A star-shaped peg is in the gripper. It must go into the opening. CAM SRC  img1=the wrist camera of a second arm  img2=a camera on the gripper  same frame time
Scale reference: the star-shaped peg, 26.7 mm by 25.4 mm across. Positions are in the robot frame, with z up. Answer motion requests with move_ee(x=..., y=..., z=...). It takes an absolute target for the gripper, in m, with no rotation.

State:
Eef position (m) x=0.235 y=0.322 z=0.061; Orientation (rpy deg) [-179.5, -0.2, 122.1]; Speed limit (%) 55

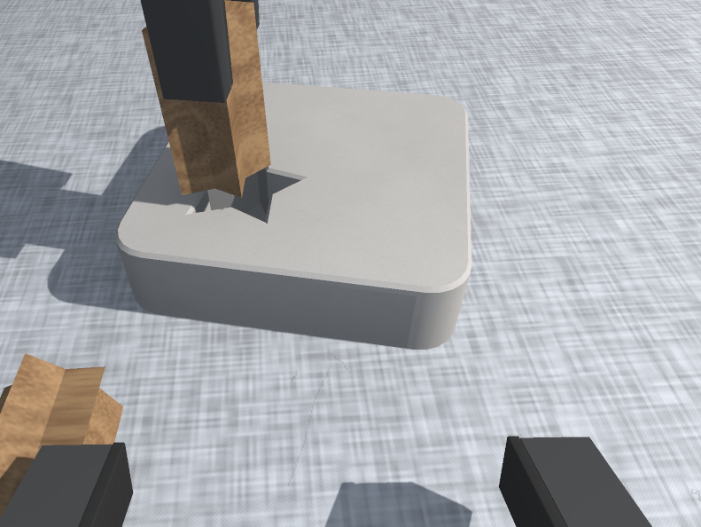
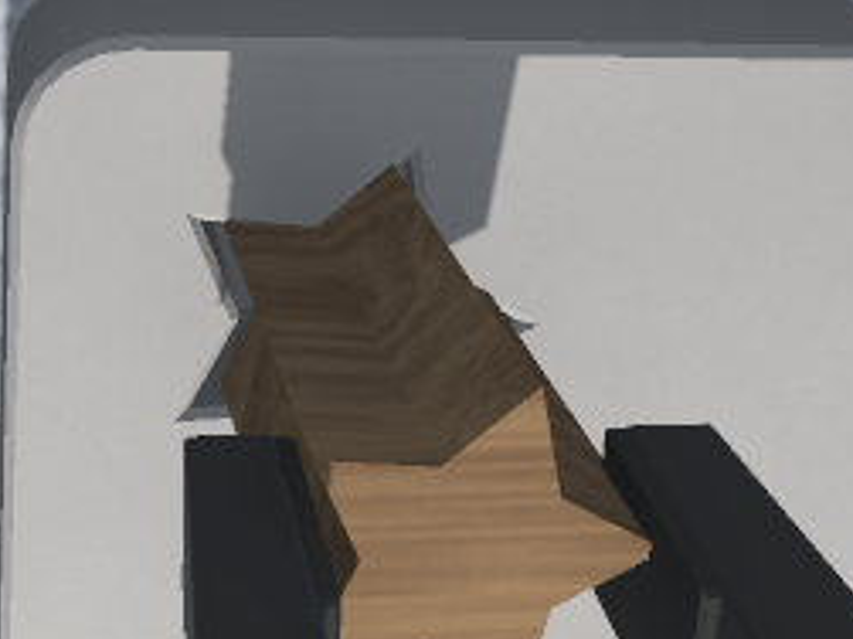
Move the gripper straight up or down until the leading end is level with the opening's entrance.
move_ee(x=0.235, y=0.322, z=0.057)
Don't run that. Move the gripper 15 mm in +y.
move_ee(x=0.235, y=0.337, z=0.061)
